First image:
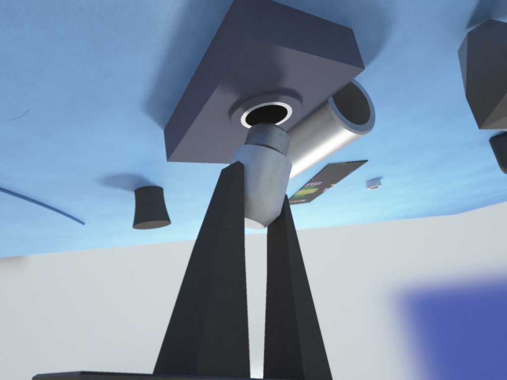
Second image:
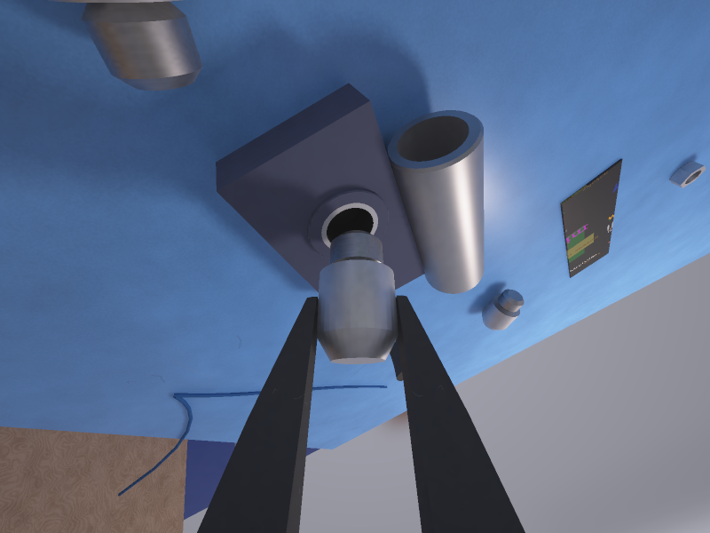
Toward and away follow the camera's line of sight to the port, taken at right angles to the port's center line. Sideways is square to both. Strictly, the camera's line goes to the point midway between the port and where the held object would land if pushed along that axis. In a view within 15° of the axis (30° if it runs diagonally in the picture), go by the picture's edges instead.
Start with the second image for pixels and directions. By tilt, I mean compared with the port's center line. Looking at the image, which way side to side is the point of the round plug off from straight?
Right
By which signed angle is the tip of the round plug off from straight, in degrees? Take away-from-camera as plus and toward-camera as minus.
-11°
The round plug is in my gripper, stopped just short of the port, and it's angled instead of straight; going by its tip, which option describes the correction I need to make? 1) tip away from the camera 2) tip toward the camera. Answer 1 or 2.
1
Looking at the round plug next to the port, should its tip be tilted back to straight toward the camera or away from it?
Its tip should be tilted back away from the camera.
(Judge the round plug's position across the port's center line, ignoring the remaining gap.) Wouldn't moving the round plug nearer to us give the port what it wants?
No
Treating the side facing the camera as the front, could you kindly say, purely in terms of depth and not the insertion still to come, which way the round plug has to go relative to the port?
Toward the back
